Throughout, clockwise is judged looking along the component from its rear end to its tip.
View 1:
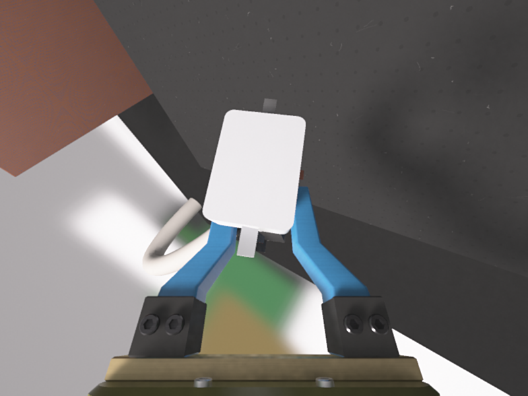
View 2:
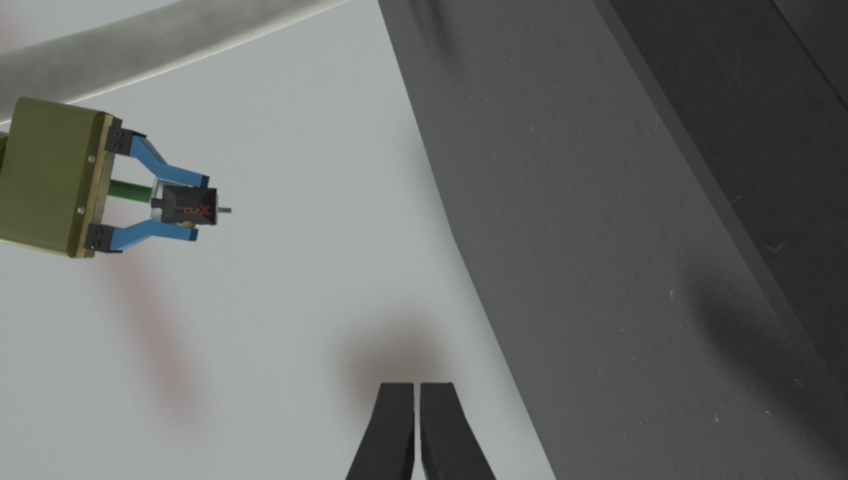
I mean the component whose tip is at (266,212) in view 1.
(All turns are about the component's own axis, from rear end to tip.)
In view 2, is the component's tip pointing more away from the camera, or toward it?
Toward
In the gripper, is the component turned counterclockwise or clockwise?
Clockwise
